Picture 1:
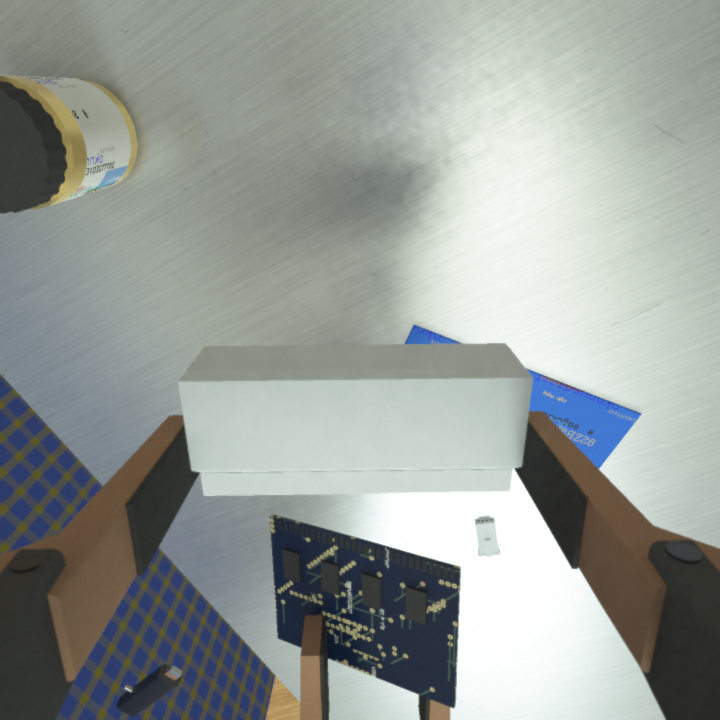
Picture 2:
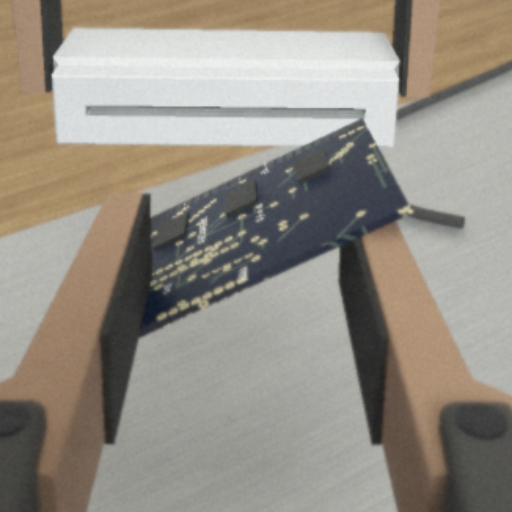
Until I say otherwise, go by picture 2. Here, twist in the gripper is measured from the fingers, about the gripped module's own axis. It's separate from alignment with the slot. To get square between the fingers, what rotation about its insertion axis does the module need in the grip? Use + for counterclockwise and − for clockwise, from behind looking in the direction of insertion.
-26.9°

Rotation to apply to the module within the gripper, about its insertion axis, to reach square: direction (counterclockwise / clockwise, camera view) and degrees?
clockwise, 26.9°

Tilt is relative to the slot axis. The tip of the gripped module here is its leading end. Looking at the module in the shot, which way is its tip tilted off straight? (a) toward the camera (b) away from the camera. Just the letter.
b

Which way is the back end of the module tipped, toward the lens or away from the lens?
Toward the lens

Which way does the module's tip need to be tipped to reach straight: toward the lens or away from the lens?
Toward the lens, by 7.3°.

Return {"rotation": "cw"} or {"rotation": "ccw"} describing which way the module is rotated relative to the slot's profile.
{"rotation": "ccw"}

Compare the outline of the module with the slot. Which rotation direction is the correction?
Clockwise

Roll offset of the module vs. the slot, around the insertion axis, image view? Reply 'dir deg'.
ccw 26.9

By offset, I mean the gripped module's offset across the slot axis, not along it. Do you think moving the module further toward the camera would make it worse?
No
